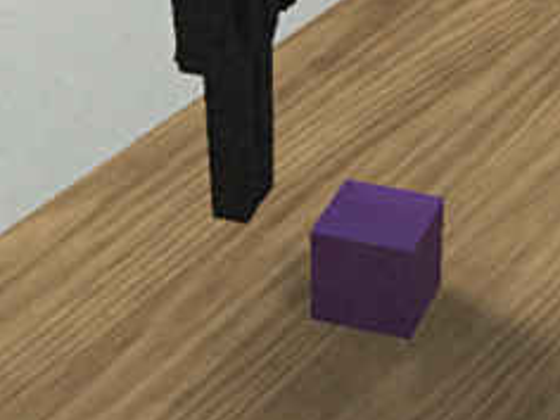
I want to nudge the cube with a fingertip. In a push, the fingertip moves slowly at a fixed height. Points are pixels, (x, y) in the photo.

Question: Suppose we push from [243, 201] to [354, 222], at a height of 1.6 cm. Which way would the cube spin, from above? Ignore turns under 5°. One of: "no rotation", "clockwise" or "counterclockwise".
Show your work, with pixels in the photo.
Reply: In the photo, it goes mostly right.
The center of mass is at [377, 258].
The push's line passes above the center of mass.
Pushing right, above the center of mass, turns it clockwise.
Answer: clockwise
